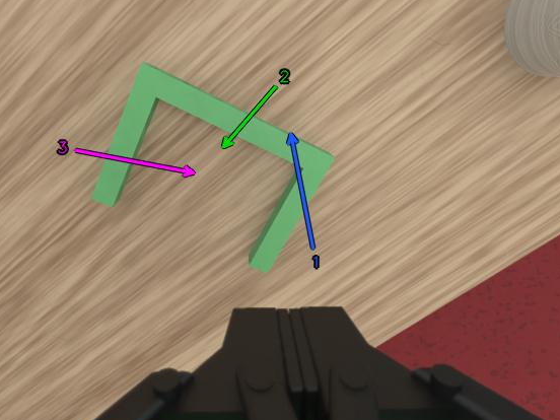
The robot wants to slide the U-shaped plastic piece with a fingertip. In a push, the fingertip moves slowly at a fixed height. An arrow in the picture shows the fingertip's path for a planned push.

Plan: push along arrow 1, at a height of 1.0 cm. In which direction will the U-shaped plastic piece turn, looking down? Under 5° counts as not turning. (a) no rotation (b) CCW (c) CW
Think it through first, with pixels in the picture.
The push goes from (313, 247) to (291, 134).
In the picture, it goes mostly up.
The center of mass is at (220, 157).
The push's line passes right of the center of mass.
Pushing up, right of the center of mass, turns it counterclockwise.
Answer: b
